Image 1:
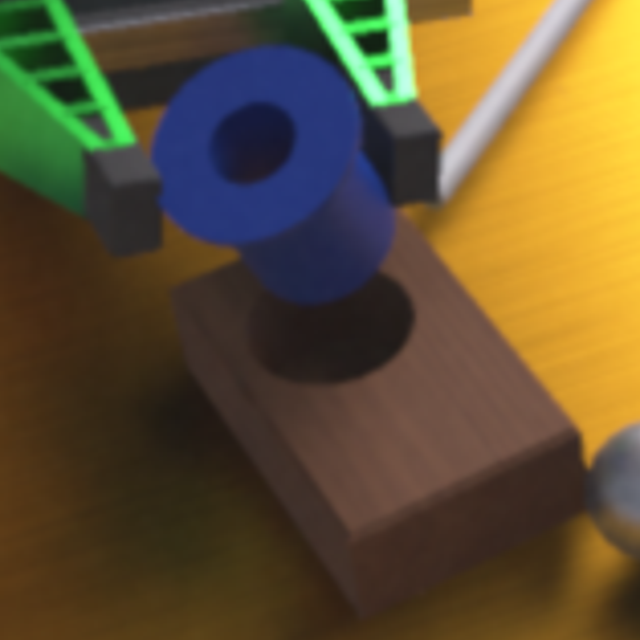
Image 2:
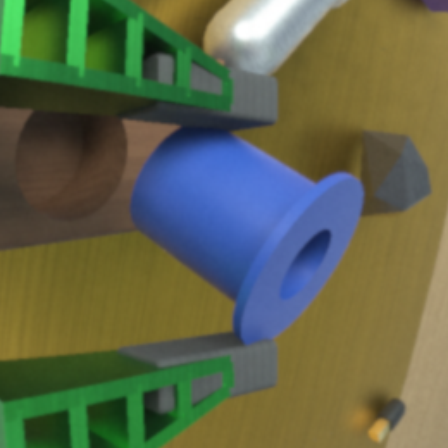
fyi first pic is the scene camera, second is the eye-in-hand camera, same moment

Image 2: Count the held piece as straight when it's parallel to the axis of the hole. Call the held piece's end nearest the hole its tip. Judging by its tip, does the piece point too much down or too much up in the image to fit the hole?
up

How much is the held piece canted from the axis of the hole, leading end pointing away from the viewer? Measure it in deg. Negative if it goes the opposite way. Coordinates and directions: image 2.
-14

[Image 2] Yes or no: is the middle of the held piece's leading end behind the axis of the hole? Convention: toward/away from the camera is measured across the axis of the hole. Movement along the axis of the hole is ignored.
Yes

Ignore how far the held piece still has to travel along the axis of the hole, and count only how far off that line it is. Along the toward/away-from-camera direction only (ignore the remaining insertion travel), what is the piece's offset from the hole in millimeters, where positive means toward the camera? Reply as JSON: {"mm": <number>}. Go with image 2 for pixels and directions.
{"mm": -7}
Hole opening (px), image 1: (330, 323)
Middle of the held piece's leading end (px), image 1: (322, 233)
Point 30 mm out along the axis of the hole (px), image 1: (308, 207)
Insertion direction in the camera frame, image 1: [0.08, 0.68, 0.73]
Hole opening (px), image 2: (74, 155)
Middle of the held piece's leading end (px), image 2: (179, 179)
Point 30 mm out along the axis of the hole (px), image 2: (152, 176)
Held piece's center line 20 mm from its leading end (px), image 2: (251, 227)
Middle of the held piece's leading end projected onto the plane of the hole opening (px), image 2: (99, 158)
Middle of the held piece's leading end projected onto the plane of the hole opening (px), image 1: (343, 348)
